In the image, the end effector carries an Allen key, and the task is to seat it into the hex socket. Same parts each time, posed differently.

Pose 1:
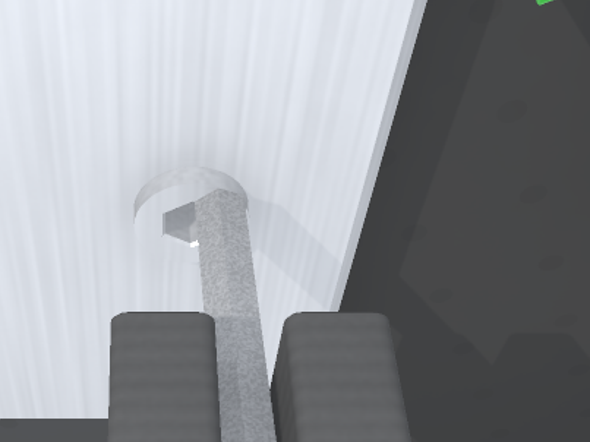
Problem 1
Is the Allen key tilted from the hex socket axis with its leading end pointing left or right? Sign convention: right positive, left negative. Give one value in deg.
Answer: -1
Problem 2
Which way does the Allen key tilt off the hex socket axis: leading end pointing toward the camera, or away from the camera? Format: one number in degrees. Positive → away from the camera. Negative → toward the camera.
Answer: 1
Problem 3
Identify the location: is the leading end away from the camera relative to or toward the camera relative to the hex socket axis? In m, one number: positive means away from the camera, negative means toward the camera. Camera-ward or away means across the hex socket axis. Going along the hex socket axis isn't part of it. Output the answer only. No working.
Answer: -0.004
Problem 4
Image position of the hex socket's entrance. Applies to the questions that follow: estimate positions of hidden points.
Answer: x=191, y=225

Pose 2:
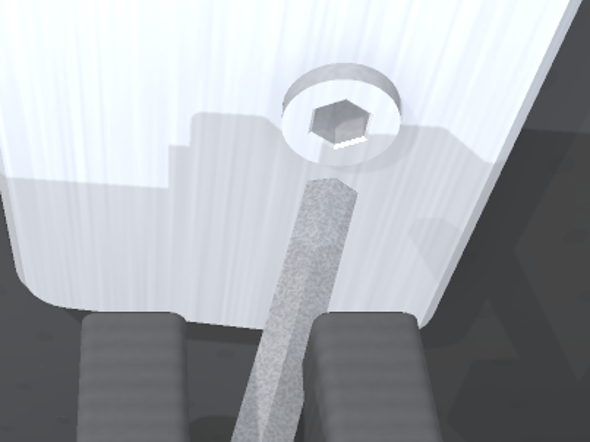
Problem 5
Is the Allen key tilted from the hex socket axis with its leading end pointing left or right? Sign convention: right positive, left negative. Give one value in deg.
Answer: 10
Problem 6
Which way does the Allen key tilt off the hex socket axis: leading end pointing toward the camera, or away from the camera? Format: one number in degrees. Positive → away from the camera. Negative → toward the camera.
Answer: -2
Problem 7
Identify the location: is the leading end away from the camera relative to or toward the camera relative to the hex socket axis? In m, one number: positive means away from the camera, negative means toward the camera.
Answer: -0.001
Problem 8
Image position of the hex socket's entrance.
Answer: x=340, y=124

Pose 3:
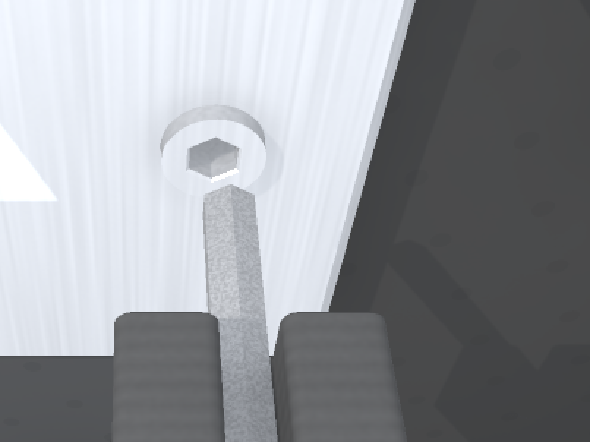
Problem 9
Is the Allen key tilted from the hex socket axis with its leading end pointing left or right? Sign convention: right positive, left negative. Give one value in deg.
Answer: 0
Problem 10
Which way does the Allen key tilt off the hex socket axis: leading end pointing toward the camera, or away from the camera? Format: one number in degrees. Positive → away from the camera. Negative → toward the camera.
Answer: 0
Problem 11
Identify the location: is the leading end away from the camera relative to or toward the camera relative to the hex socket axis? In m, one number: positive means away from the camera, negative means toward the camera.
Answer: -0.008
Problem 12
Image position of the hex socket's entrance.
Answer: x=213, y=160

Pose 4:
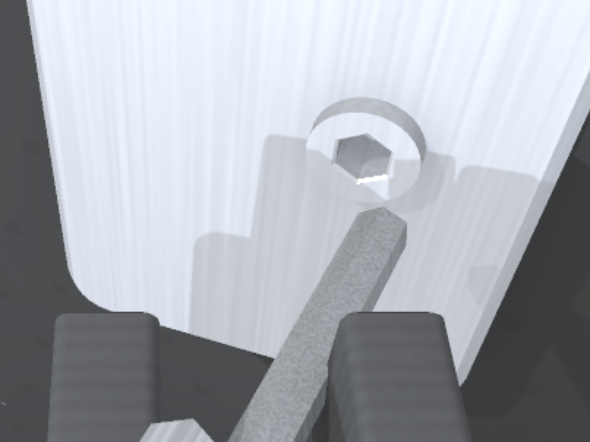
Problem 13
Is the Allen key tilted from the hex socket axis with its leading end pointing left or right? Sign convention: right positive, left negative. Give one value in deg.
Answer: 7
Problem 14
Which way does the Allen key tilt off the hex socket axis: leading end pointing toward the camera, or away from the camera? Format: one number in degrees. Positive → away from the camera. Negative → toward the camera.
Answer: 3
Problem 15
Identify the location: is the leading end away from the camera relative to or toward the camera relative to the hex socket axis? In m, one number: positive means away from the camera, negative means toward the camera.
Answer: 0.000
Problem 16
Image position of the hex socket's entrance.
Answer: x=361, y=159

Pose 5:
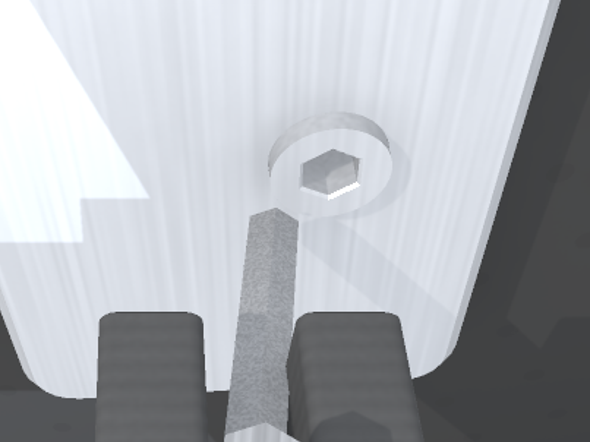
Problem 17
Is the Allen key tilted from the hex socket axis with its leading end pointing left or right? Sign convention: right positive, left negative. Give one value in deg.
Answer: 6
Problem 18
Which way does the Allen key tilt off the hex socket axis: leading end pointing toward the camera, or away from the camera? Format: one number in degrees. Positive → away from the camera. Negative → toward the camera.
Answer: 11
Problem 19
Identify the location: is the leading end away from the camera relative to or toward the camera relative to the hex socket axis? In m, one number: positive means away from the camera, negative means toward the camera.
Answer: 0.003
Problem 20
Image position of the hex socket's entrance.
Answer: x=330, y=175

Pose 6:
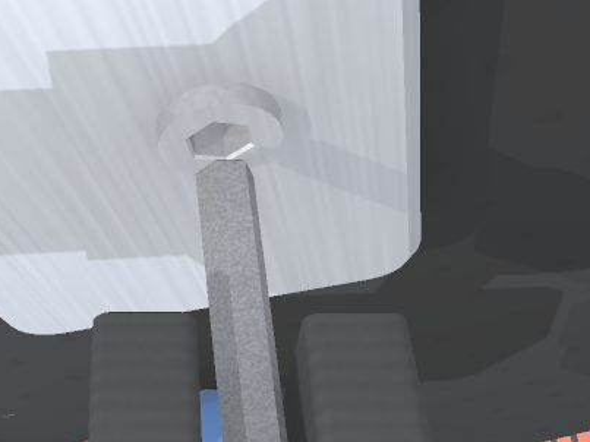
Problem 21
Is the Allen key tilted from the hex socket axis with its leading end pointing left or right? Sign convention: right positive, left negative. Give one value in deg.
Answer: 0
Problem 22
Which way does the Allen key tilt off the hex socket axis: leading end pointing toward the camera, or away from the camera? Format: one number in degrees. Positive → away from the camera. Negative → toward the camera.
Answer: 0
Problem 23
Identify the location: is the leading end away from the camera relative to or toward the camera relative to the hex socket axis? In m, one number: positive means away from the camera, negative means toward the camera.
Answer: 0.000
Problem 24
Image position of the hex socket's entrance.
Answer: x=220, y=142

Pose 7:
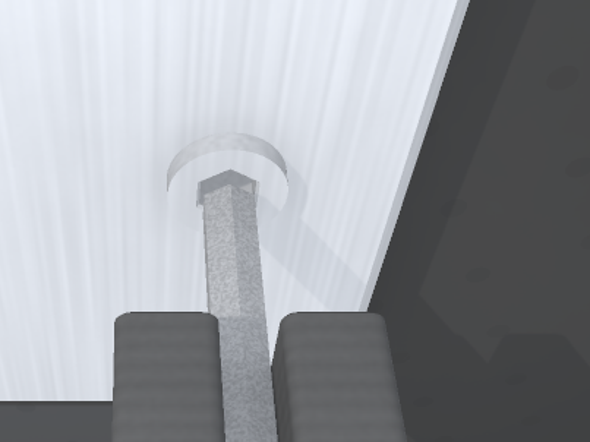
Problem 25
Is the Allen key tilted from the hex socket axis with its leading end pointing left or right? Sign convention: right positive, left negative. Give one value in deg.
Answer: 0
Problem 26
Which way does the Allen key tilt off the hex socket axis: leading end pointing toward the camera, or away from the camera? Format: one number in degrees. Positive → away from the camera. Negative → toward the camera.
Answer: 0
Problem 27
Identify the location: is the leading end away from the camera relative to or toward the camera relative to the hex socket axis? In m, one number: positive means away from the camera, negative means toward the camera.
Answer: 0.000
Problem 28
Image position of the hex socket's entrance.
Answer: x=227, y=195

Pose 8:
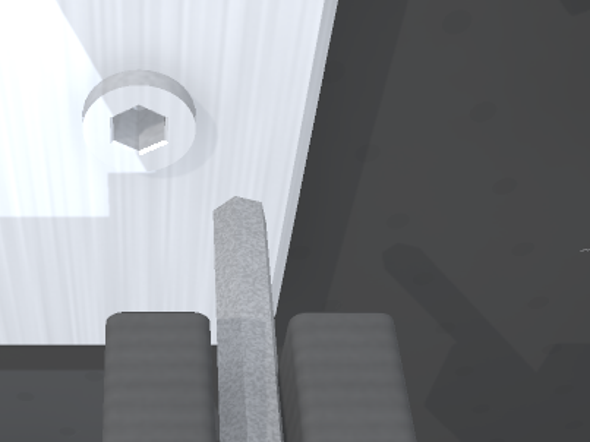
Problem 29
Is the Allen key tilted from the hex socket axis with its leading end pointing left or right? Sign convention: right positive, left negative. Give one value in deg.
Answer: 1
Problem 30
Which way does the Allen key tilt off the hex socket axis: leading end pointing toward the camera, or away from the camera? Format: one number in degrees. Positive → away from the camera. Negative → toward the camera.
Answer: 5
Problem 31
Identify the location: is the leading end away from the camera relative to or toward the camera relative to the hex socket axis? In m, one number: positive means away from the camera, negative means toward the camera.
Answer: 0.002
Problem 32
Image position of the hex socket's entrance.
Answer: x=139, y=130
